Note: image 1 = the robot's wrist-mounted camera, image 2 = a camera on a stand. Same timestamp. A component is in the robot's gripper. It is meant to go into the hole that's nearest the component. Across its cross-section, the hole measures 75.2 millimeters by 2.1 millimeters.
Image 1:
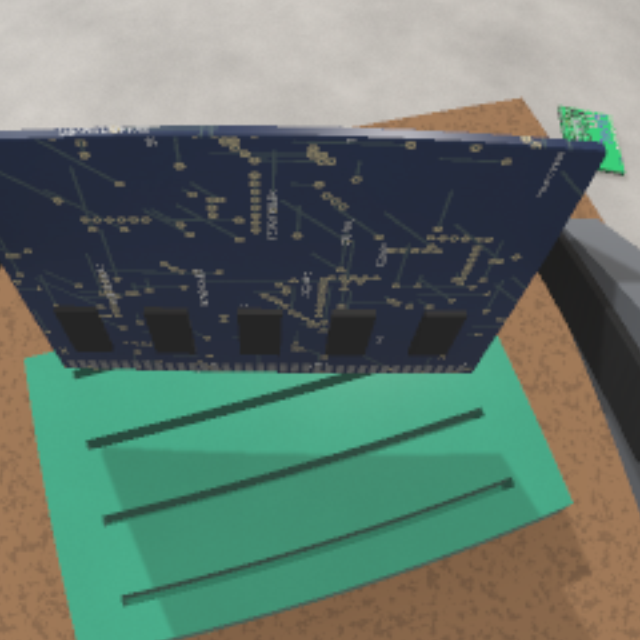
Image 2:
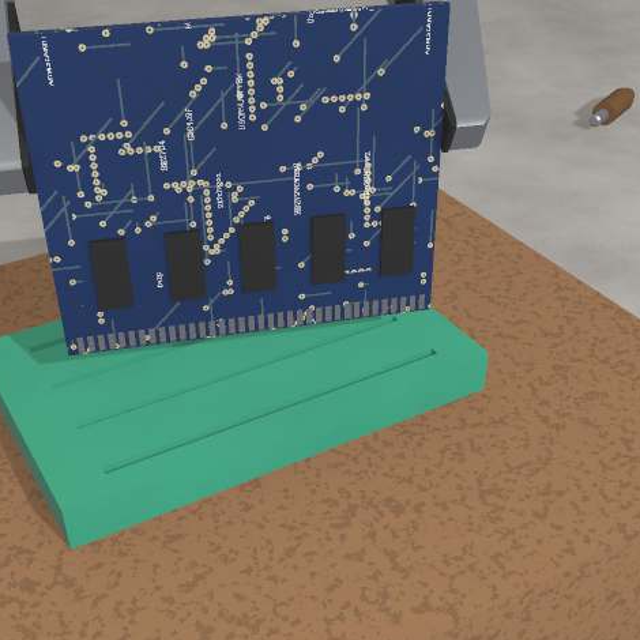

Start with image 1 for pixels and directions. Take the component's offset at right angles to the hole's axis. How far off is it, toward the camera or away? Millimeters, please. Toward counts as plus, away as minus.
-1 mm
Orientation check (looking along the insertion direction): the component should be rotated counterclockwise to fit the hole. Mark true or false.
True
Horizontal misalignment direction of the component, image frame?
left
